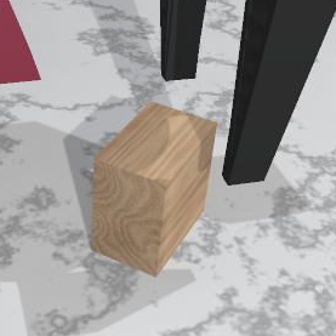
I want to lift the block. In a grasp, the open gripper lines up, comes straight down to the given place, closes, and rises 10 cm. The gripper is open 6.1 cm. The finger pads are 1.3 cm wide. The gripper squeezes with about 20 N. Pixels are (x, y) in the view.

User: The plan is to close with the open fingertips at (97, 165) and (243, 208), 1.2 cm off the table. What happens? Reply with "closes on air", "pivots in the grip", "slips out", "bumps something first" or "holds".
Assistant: holds
